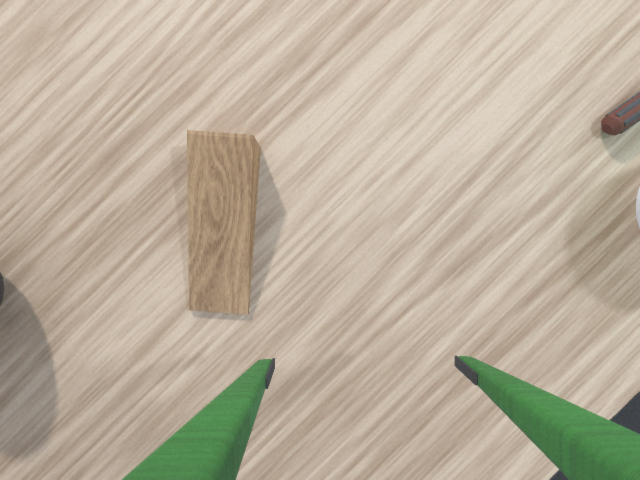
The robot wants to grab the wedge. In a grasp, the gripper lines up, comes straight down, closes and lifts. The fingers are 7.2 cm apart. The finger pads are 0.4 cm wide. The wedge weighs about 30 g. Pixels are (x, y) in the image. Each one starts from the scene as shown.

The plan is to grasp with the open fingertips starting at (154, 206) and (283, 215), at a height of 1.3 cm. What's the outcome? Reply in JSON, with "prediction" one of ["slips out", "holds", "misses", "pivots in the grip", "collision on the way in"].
{"prediction": "holds"}

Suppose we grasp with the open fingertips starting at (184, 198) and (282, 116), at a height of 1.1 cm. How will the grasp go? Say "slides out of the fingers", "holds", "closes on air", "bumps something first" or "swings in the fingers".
slides out of the fingers

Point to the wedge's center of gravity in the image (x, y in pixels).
(223, 204)

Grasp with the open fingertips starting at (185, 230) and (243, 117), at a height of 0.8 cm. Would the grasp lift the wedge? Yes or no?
No

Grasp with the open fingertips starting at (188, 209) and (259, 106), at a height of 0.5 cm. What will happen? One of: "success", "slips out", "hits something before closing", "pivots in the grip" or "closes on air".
slips out

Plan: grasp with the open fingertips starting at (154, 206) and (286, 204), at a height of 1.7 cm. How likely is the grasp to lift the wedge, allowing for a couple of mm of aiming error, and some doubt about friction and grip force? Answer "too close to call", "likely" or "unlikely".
too close to call

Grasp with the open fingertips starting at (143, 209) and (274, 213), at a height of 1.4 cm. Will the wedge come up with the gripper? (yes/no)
yes

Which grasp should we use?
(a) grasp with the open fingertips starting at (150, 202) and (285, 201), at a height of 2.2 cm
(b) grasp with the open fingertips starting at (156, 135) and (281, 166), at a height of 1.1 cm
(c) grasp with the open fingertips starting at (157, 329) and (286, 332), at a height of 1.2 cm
(b)

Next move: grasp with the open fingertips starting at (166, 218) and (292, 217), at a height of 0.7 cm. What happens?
It's held firmly, and lifts cleanly.

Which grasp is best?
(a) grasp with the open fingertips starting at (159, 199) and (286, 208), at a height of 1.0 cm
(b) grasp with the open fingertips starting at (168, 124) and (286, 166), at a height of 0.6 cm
(a)
